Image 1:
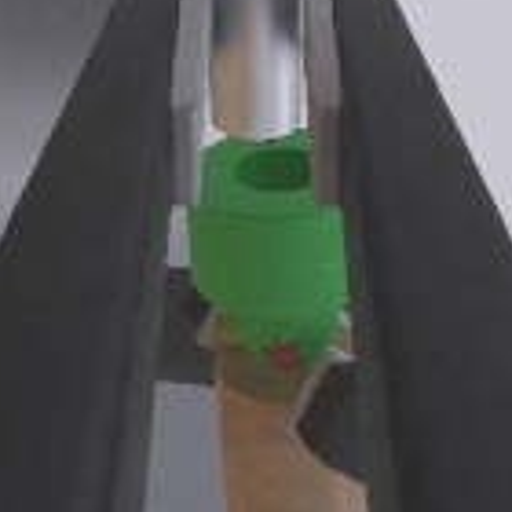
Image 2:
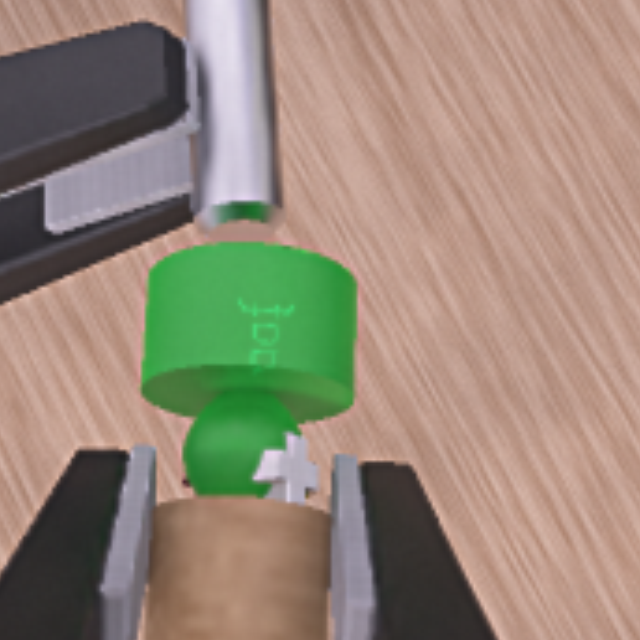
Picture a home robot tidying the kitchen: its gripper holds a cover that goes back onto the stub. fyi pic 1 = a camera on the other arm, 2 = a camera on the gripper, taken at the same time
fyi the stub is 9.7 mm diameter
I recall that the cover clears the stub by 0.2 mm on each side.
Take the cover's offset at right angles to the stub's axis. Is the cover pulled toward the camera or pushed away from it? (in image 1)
pushed
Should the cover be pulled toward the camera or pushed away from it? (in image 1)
pulled
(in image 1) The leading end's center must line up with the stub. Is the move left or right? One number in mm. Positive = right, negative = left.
-3
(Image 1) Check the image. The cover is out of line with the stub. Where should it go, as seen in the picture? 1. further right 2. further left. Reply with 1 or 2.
2
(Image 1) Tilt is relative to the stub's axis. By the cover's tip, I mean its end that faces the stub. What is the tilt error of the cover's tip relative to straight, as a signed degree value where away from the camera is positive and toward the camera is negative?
+5°
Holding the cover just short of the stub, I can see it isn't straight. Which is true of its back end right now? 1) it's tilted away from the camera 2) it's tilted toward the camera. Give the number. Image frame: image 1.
2
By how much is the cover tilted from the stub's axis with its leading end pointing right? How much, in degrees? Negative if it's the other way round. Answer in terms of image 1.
-3
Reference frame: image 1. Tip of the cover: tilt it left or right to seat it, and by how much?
Right by 3°
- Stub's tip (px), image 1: x=255, y=127
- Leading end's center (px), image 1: x=279, y=169
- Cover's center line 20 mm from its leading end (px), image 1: x=288, y=327
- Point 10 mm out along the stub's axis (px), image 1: x=255, y=207
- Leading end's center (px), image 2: x=252, y=281
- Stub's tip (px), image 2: x=240, y=233
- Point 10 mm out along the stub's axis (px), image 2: x=246, y=325
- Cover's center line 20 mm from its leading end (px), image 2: x=243, y=477
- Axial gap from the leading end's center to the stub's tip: 7 mm
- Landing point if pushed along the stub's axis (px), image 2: x=248, y=219
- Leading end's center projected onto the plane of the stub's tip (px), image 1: x=280, y=115
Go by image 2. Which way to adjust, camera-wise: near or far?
Far.
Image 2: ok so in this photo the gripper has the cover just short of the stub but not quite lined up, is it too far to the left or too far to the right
too far to the right
